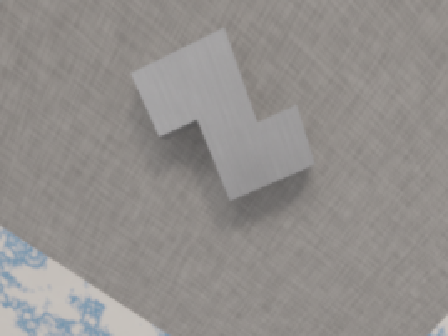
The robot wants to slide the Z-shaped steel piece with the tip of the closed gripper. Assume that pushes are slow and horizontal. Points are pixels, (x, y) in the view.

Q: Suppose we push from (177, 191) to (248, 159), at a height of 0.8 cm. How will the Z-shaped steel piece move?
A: It slides, and turns counterclockwise by about 25° (seen from above).
